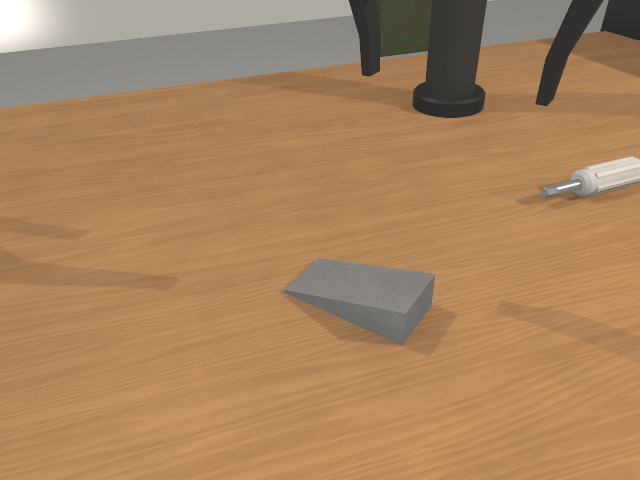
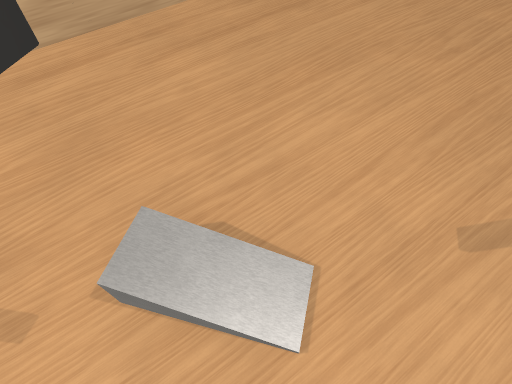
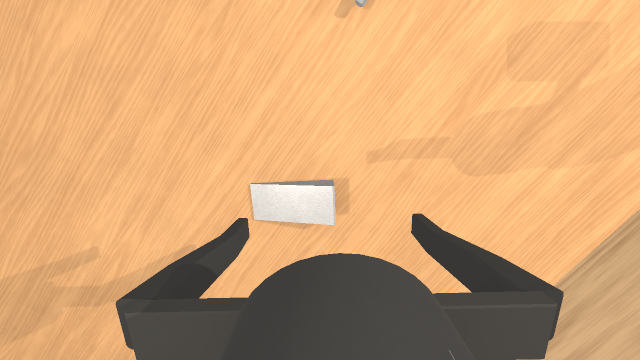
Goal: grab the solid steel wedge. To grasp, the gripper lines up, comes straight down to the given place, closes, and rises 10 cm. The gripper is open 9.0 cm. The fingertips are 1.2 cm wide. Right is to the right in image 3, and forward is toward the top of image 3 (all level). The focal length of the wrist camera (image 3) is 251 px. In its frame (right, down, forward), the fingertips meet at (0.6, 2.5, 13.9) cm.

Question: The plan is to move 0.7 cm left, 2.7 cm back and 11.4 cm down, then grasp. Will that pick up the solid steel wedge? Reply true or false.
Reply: false
